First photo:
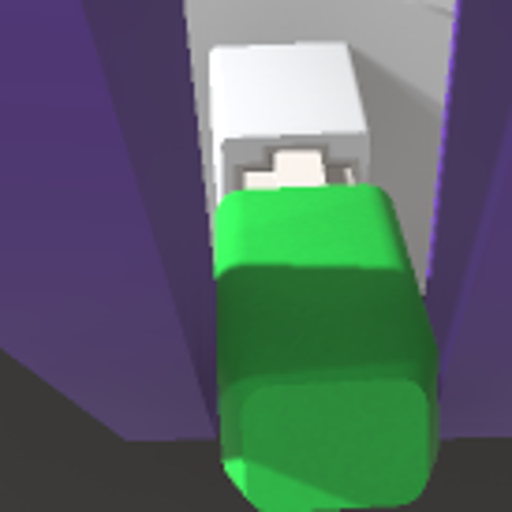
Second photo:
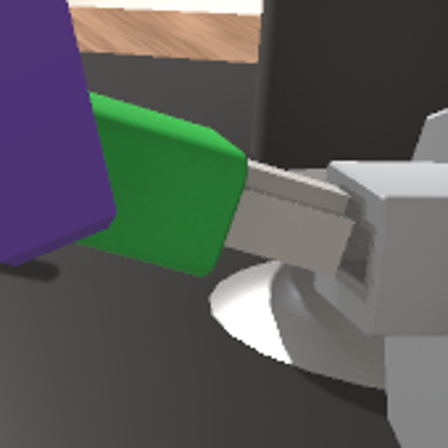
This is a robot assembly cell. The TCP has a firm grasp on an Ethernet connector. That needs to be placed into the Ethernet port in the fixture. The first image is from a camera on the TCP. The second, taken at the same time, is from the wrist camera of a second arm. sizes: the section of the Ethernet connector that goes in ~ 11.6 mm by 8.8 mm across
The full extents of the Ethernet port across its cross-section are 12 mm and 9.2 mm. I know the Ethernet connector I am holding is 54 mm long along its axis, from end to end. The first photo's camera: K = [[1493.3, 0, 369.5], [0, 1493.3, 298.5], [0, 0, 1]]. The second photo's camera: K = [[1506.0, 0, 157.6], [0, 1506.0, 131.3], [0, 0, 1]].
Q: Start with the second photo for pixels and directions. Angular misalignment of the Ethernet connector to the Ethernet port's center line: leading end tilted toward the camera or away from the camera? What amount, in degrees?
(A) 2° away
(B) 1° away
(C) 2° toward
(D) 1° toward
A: A
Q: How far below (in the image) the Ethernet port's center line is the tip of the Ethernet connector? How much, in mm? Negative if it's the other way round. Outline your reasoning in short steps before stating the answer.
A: Leading end at (328, 235), Ethernet port at (347, 246)
Gap along the axis ≈ 2.5 mm
Pushed straight in, it lands at (348, 235)
Its miss has a component of 10.4 px up in the image
Scale that way ≈ 8.62 px/mm
Offset = 10.4 / 8.62 = 1.2 mm
Answer: -1.2
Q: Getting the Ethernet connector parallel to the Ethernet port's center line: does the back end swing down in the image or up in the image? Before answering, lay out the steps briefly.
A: Leading end at (328, 235)
20 mm back along its center line: (170, 190)
If it were straight, that would be at (162, 235)
The difference has a component of 45.1 px up in the image
At about 8.95 px/mm, that's 45.1 / 8.95 = 5.0 mm
Its back end leans asin(5.0 / 20) = 14° that way, so its leading end points down in the image
Answer: Down
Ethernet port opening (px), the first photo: (296, 193)
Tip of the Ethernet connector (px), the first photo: (298, 197)
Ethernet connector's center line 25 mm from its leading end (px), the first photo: (312, 291)
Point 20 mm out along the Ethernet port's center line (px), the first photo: (314, 306)
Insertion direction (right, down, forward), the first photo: [-0.13, -0.64, 0.76]
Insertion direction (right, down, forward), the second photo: [0.96, 0.02, 0.29]
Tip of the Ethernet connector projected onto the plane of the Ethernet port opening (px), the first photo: (296, 184)
